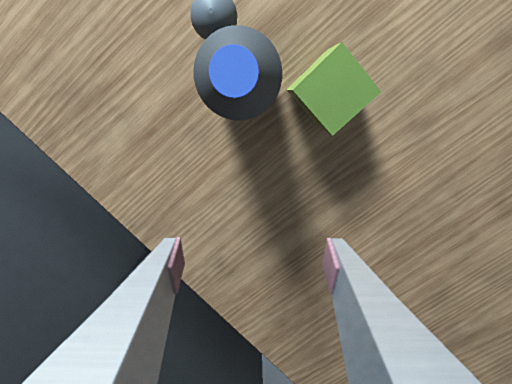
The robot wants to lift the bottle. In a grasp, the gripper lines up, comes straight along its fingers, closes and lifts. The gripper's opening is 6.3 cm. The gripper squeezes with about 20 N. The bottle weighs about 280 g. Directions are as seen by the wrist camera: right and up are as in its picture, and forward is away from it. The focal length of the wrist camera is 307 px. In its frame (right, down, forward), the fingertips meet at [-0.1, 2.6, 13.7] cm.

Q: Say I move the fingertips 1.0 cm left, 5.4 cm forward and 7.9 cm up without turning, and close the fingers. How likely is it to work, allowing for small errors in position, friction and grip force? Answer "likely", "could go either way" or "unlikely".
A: unlikely
